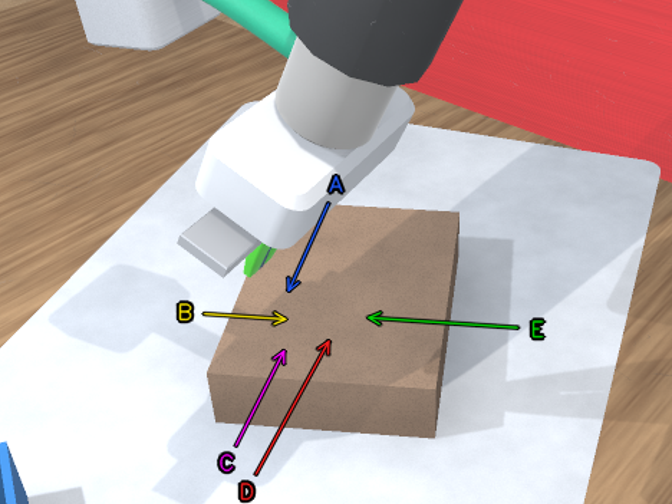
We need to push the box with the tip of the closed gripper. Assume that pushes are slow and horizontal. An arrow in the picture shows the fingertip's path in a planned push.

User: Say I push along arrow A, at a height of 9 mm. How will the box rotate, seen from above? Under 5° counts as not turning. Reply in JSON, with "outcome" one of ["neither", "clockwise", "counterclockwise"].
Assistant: {"outcome": "counterclockwise"}
